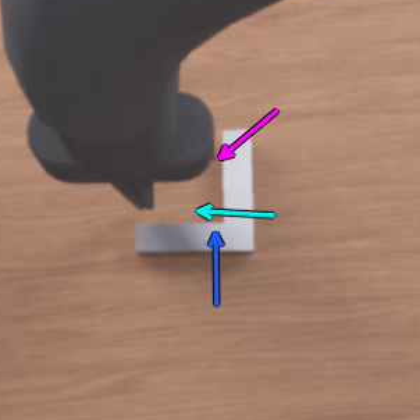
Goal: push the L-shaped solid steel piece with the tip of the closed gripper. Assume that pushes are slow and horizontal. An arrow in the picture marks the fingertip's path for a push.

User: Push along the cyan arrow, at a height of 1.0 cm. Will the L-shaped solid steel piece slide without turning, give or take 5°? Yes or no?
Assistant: Yes

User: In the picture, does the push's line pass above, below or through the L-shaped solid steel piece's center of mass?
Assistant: Through it

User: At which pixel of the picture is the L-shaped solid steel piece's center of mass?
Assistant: [214, 212]

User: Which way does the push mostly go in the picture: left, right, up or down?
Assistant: left

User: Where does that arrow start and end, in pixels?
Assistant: From [273, 215] to [198, 211]
